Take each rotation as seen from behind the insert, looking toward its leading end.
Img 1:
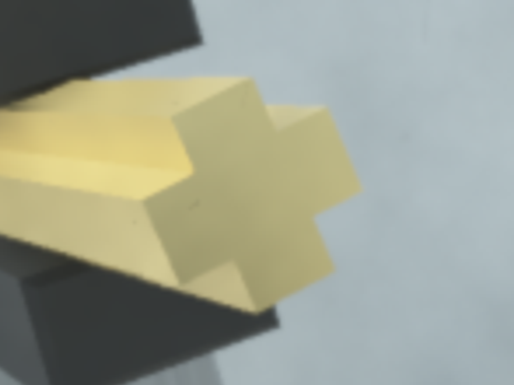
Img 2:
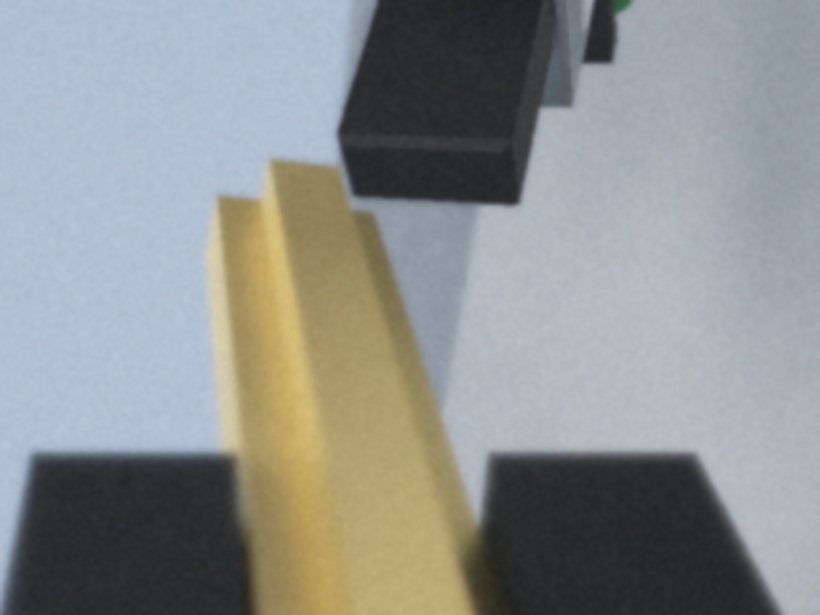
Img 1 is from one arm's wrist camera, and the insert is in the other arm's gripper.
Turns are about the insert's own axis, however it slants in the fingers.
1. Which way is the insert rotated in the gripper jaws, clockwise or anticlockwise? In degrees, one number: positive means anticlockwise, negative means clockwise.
-8
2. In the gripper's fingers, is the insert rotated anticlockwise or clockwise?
clockwise
